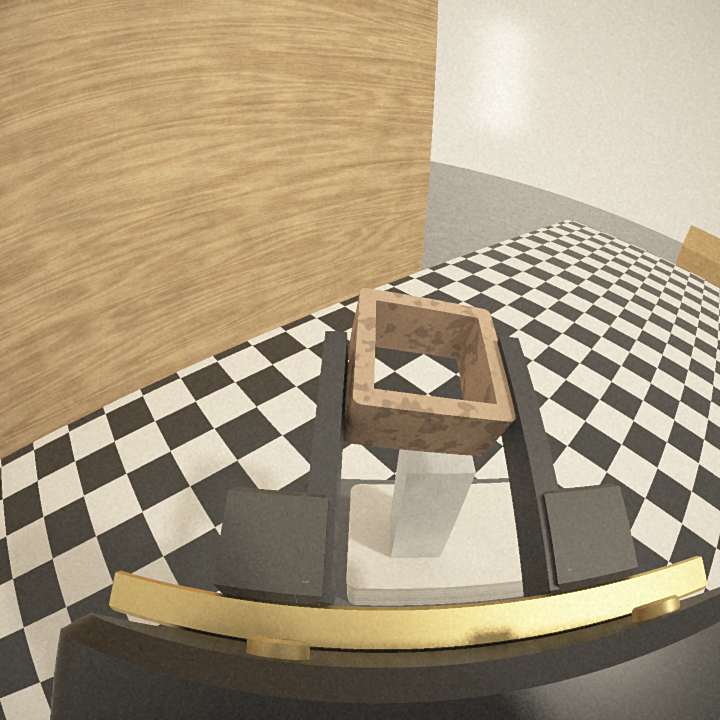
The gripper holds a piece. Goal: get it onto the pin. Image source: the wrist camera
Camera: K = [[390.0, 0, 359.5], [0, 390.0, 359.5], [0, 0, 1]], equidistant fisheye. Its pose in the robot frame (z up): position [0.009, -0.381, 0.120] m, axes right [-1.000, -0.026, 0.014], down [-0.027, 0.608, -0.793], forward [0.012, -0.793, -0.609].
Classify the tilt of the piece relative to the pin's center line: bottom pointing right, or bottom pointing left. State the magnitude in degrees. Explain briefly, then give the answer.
Bottom at [414, 391]
10 mm back along its center line: [429, 358]
If it were straight, that would be at [419, 350]
The difference has a component of 10.9 px right
At about 5.49 px/mm, that's 10.9 / 5.49 = 2.0 mm
Its tail end leans asin(2.0 / 10) = 12° that way, so its bottom points left
Answer: left, 12°
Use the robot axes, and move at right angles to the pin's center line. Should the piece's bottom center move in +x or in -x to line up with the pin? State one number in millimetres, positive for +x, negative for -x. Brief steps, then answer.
Move right ≈ 7.4 mm, along [-0.97, 0.23, 0.00]
Move away from the camera ≈ 4.8 mm, along [-0.23, -0.97, 0.00]
x: 7.4 × -0.97 + 4.8 × -0.23 = -8.3 mm
Answer: -8.3
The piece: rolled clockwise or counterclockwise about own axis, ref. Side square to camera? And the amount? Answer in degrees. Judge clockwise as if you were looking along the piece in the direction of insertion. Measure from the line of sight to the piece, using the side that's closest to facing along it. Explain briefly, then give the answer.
Across its bottom, its midline runs from [346, 381] to [476, 399]
Square to the camera, that would run from [353, 362] to [475, 419]
So it's rolled about 22° counterclockwise
Answer: counterclockwise, 22°
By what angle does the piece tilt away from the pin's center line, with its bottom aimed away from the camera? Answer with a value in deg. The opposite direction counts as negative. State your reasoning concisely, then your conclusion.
If it were straight, the piece would be seen about 49° from end-on
It's seen about 40° from end-on
Its tail end leans 49 - 40 = 9° towards the camera, so its bottom points away from the camera
Answer: 9
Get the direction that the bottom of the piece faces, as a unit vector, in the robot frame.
[0.16, -0.20, -0.97]
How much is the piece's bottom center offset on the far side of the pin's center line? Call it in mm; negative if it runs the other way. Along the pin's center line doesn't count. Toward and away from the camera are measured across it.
-4.8
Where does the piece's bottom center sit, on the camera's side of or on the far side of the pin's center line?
camera's side
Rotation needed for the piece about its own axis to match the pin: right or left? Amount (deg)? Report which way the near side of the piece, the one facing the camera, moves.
0°
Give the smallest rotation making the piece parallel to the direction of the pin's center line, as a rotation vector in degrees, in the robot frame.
[12, 9, 0]
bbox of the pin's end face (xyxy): [403, 422, 475, 473]
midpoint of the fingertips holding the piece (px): [422, 349]
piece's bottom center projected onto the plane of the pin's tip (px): [404, 455]
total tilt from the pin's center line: 15°
